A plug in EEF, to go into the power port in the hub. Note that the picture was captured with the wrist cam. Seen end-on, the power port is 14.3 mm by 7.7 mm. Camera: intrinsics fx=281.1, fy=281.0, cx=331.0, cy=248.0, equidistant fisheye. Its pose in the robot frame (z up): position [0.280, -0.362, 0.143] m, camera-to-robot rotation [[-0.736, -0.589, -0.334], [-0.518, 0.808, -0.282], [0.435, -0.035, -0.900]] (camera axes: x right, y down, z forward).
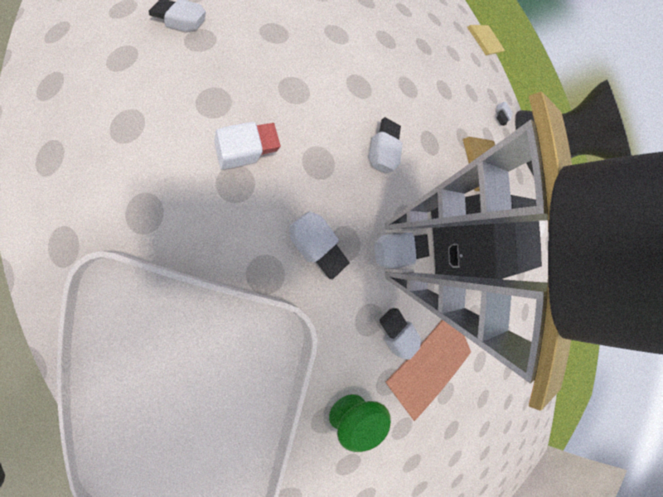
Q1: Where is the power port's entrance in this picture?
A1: (453, 255)
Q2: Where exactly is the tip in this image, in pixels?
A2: (424, 245)
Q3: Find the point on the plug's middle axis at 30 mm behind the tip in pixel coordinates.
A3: (387, 252)
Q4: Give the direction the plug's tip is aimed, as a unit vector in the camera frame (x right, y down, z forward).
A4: [0.89, -0.13, 0.44]
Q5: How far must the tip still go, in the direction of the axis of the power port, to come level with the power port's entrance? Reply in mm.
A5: 25.7 mm
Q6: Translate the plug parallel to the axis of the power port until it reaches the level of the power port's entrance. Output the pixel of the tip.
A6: (450, 243)
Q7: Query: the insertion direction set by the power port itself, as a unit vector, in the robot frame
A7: [-0.77, -0.64, 0.00]
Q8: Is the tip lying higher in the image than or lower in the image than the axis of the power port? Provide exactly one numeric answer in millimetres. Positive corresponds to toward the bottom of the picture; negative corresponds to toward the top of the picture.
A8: -8.7
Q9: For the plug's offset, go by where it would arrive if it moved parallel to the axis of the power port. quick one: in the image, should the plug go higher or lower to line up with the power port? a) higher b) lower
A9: b
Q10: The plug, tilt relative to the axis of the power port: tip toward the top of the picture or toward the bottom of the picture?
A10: up
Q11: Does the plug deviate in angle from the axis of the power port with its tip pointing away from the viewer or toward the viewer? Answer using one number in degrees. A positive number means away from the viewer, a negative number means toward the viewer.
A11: 0
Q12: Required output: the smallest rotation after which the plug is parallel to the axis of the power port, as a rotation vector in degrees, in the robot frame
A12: [0, 0, -4]
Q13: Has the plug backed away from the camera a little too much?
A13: Yes
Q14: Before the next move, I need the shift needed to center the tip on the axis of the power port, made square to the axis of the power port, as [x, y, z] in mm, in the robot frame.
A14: [-5.5, 6.7, 1.8]
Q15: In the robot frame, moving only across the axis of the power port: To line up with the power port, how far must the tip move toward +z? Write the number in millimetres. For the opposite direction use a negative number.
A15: +1.8
